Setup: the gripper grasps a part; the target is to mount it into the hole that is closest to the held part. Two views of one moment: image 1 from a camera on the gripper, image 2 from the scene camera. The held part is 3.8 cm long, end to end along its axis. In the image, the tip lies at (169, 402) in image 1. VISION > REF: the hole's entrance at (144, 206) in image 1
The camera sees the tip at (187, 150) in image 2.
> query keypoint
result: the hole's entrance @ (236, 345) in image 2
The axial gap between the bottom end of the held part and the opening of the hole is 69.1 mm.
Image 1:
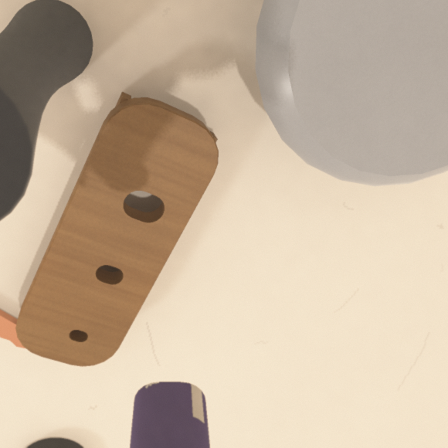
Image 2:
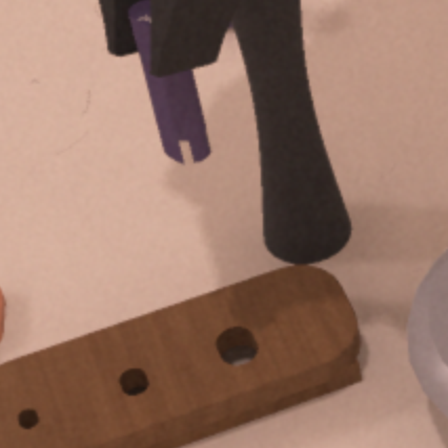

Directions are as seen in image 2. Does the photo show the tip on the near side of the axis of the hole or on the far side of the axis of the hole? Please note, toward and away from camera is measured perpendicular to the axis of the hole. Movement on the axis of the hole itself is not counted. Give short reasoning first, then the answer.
Image 2: tip at (187, 150), hole at (236, 345)
Image 1: tip at (169, 402), hole at (144, 206)
Let g be the gap along the axis, d the offset away from image 2's camera, and s the offset to the right in image 2
s ≈ -0.7 mm
In image 2 it looks 45.5 mm out along the axis: 0.67 g + 0.74 d = 45.5
In image 1 it looks 32.4 mm out along the axis: 0.45 g - 0.55 d - 0.7 s = 32.4
Solving: g = 69.3 mm, d = -1.3 mm
Final answer: Near side
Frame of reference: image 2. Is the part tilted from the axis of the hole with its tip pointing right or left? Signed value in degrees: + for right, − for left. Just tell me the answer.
0
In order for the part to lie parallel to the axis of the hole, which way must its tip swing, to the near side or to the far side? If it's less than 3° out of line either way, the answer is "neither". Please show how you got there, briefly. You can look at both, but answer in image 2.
If it were straight, the part would be seen about 47° from end-on
It's seen about 54° from end-on
Its back end leans 54 - 47 = 7° to the far side, so its tip points to the near side
Final answer: Far side
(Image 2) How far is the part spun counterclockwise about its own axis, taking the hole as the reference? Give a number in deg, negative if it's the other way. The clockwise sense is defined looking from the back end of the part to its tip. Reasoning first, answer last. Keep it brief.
Across its tip, its midline runs from (173, 159) to (201, 140)
Matched to the hole, that would run from (169, 155) to (205, 144)
So it's rolled about 26° counterclockwise
Final answer: 26
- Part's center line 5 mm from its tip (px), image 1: (169, 428)
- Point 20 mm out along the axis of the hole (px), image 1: (148, 241)
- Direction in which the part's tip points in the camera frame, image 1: [0.00, -0.32, 0.95]
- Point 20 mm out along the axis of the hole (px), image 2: (224, 291)
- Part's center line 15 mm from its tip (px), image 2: (174, 96)
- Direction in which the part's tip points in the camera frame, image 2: [0.08, 0.79, 0.60]
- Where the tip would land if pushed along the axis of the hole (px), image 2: (235, 349)
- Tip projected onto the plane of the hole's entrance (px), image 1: (146, 210)
